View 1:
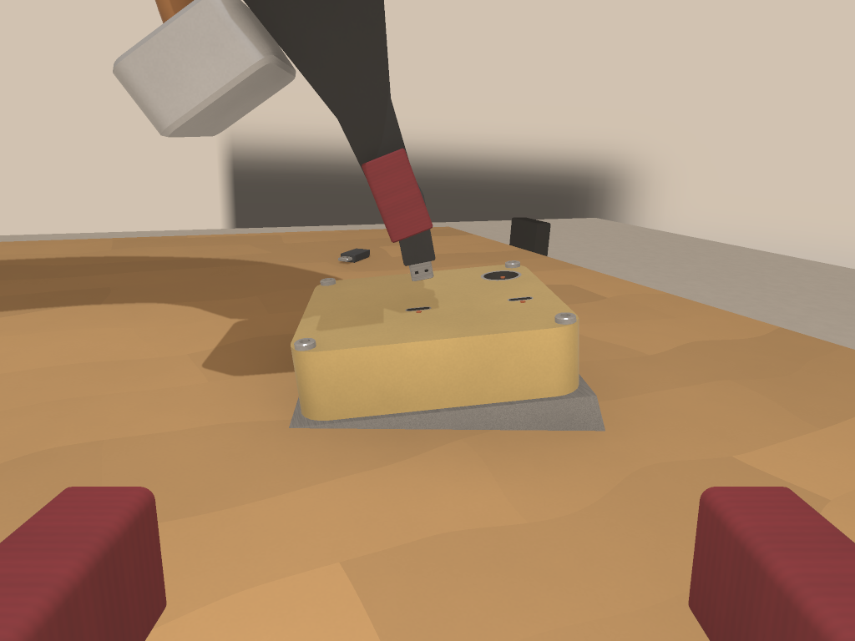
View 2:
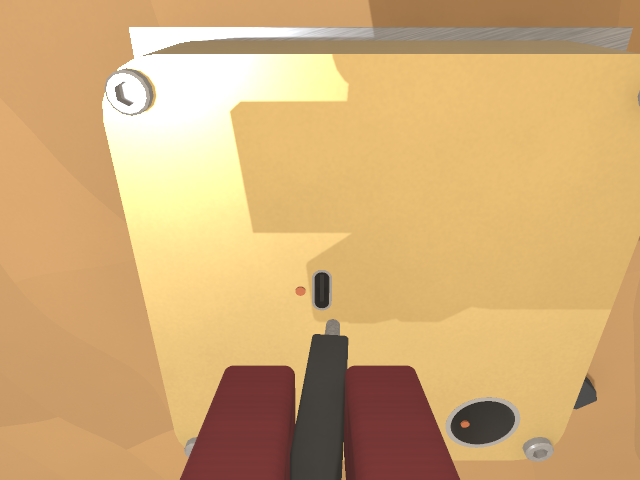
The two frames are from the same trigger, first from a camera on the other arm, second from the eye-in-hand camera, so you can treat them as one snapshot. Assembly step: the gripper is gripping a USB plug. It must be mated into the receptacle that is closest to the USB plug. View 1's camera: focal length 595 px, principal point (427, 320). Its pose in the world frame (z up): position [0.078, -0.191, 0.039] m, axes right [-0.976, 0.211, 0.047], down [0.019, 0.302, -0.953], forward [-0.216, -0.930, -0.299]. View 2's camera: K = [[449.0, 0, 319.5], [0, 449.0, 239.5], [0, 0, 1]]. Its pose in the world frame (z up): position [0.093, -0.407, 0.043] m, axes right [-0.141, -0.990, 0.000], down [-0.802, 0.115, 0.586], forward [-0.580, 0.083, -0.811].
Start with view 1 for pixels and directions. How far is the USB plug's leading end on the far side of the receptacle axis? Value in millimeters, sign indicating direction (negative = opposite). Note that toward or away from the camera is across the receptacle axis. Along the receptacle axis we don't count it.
2.0
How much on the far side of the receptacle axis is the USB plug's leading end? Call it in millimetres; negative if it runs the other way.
2.0
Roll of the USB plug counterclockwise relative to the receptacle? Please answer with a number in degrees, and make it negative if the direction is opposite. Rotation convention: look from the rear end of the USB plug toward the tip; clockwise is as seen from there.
0.0
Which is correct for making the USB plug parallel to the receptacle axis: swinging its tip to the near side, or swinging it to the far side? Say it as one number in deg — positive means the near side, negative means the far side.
5.6
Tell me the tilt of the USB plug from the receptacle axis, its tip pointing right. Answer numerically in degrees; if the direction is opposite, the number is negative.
5.9
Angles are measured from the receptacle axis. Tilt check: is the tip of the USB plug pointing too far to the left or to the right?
right
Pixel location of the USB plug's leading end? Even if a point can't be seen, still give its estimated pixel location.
(422, 278)
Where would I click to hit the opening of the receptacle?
(418, 309)
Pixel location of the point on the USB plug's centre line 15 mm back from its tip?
(415, 240)
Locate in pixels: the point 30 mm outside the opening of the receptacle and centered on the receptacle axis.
(411, 229)
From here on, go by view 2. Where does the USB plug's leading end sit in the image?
(332, 338)
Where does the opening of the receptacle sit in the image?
(321, 290)
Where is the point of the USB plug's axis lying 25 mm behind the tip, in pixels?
(319, 450)
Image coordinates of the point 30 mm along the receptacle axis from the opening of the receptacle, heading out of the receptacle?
(322, 414)
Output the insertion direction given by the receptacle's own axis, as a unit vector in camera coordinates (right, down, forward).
[0.00, -0.48, 0.88]
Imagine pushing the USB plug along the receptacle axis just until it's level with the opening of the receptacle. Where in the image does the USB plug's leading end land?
(331, 302)
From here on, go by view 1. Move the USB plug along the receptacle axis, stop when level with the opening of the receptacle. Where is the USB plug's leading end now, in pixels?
(425, 306)
